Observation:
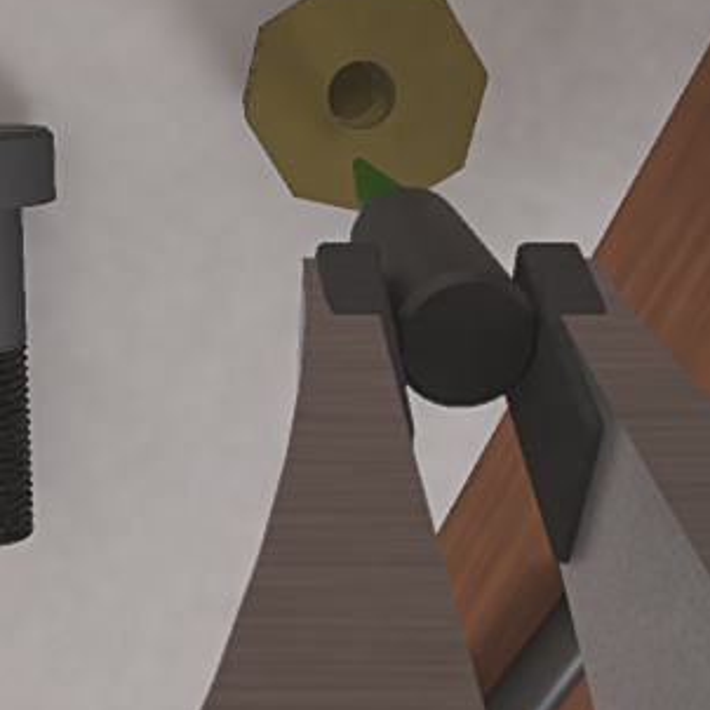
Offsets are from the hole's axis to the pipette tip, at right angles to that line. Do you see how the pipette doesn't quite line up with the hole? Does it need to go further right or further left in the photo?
It needs to go further right.
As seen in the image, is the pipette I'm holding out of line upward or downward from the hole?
downward
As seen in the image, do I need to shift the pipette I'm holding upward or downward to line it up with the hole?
upward
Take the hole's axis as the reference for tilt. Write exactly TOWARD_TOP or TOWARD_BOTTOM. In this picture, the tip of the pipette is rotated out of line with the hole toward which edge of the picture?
TOWARD_TOP
